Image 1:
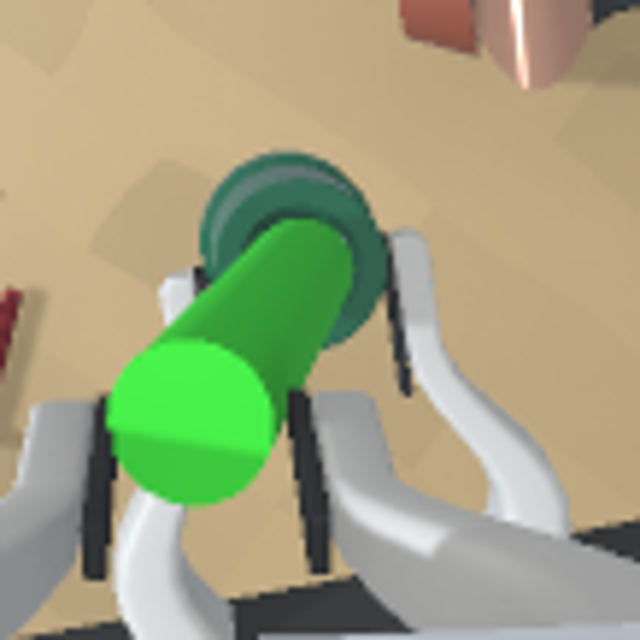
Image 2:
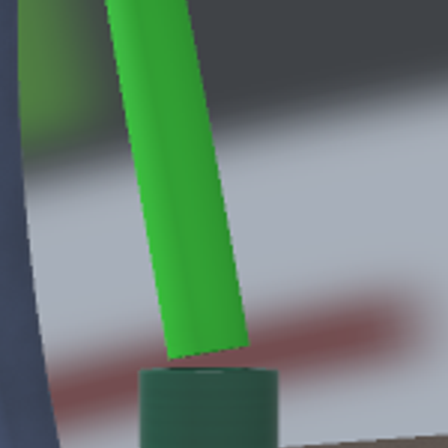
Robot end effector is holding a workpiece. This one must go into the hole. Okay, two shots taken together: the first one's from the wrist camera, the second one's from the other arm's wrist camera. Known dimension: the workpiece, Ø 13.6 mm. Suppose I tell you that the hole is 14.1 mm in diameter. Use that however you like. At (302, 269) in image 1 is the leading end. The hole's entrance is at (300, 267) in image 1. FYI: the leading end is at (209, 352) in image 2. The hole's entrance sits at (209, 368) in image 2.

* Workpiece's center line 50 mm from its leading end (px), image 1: (249, 341)
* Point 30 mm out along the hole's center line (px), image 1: (317, 303)
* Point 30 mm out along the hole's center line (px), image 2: (209, 190)
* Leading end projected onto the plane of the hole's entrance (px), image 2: (209, 368)
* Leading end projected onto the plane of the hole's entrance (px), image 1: (300, 266)
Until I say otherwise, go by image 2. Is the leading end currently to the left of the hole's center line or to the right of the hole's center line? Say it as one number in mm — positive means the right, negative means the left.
0.0
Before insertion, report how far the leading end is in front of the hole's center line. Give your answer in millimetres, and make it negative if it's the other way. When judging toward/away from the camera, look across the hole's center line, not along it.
0.0
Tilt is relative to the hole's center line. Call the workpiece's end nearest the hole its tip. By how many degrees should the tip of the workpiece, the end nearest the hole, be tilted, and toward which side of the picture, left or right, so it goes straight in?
10° to the left
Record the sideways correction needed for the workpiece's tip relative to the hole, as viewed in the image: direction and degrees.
Left, 10°
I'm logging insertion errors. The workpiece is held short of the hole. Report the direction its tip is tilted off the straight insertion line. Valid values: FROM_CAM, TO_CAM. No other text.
TO_CAM
